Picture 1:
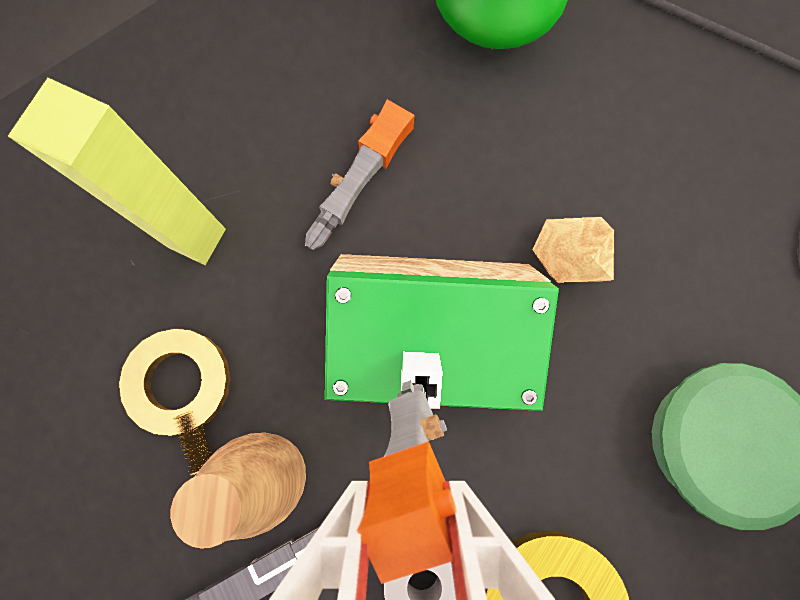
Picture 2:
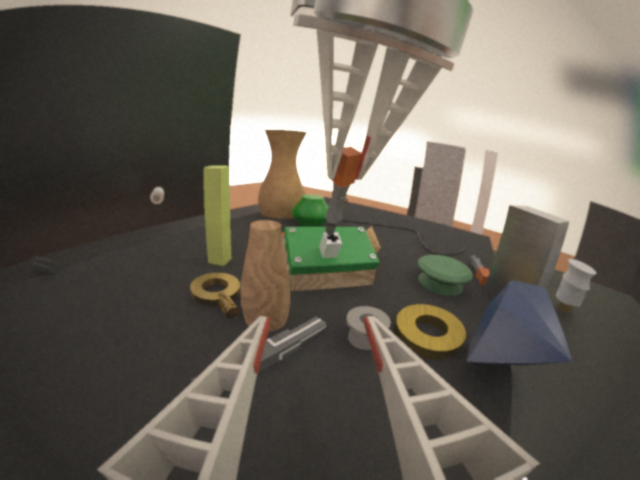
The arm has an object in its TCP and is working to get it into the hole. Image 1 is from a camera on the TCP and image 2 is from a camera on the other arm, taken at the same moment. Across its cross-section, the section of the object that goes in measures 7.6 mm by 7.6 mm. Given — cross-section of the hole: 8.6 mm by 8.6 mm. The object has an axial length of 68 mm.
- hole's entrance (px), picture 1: (421, 390)
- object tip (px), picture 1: (411, 387)
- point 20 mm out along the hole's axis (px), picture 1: (424, 422)
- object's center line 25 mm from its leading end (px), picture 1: (410, 426)
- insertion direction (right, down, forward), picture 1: [0.00, -0.25, 0.97]
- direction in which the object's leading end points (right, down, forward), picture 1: [0.04, -0.22, 0.98]
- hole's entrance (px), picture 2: (332, 237)
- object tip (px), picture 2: (329, 233)
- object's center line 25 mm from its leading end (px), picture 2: (335, 207)
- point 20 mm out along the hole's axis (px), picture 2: (339, 218)
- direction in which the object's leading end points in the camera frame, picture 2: [-0.14, 0.72, 0.68]
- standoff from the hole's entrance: 0.0025 m
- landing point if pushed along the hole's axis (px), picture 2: (328, 236)
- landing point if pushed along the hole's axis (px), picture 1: (411, 384)
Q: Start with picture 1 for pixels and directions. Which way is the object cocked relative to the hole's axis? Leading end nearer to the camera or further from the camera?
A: further
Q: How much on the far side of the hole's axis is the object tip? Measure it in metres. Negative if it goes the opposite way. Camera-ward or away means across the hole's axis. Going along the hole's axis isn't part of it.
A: -0.0021
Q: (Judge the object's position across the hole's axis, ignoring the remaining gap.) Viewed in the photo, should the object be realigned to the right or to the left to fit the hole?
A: Right
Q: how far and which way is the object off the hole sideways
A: 2.8 mm left
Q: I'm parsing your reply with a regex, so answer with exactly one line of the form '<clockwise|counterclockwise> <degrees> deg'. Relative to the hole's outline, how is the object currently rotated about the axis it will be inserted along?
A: counterclockwise 25 deg
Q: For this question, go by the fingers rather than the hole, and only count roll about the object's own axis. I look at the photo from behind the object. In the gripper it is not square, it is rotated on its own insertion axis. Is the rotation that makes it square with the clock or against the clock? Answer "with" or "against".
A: with
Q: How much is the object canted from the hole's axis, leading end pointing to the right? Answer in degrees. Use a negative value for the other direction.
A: 2
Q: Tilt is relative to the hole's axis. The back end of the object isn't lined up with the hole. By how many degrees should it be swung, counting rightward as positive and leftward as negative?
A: +2°
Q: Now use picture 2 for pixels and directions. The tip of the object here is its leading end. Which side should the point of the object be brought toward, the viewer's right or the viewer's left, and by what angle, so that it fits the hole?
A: The viewer's left, 3°
